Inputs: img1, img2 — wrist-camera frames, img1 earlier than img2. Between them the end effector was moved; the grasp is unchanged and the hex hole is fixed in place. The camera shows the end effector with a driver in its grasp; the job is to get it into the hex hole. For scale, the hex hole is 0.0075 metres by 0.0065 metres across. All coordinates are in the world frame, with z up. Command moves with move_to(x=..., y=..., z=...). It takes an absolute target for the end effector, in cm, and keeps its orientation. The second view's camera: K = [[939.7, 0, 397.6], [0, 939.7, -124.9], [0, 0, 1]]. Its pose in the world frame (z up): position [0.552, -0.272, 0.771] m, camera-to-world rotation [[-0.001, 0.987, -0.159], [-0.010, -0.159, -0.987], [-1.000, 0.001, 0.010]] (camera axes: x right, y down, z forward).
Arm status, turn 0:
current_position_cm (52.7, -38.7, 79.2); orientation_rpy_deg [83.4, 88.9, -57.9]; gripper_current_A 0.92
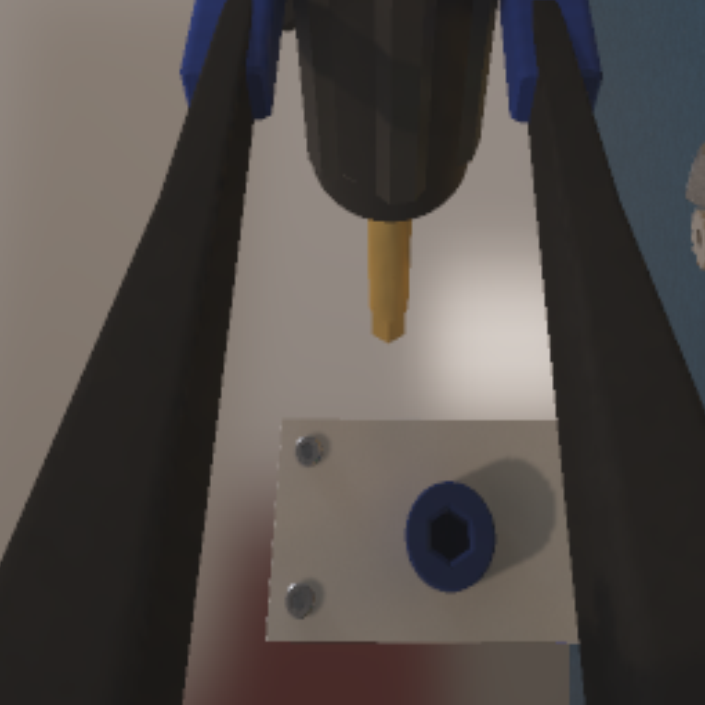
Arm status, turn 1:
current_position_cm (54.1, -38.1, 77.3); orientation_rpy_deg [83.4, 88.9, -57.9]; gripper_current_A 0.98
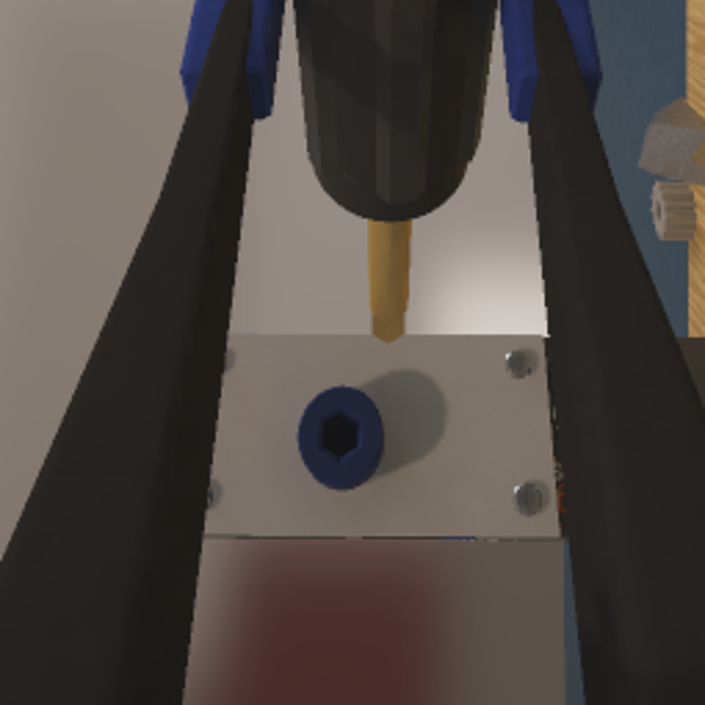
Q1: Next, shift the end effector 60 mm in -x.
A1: move_to(x=48.1, y=-38.1, z=77.3)
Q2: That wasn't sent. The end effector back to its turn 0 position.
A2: move_to(x=52.7, y=-38.7, z=79.2)
